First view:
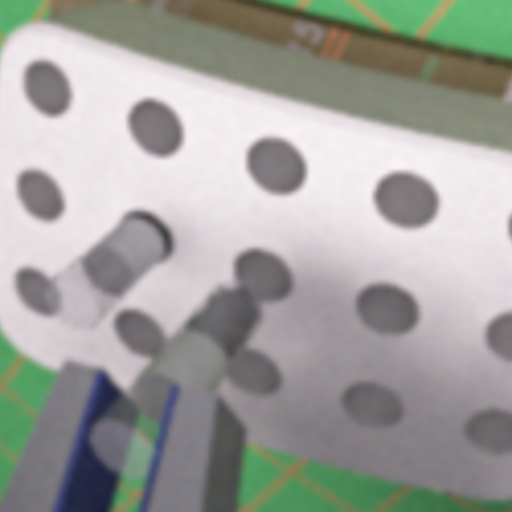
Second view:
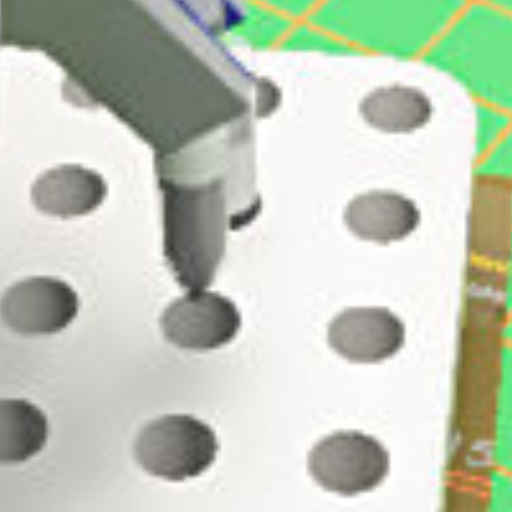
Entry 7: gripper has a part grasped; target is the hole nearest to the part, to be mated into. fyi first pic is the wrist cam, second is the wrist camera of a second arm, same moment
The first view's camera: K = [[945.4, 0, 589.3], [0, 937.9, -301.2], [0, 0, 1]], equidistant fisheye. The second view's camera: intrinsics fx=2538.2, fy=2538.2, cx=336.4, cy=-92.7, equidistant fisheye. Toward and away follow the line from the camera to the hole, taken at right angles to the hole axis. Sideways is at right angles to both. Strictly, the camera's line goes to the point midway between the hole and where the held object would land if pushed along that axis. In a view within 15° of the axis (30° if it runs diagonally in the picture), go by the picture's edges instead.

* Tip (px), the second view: (197, 298)
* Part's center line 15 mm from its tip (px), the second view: (192, 210)
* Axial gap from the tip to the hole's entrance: 3 mm
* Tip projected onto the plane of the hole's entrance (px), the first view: (259, 276)
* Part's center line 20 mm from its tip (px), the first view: (205, 347)
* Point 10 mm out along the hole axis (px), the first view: (241, 303)
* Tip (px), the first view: (252, 285)
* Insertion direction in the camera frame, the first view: [-0.01, 0.13, 0.99]
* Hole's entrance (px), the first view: (262, 275)
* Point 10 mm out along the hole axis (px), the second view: (197, 263)
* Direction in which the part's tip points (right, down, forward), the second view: [0.00, 0.79, 0.62]
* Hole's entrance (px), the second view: (200, 320)
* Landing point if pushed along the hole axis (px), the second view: (198, 316)
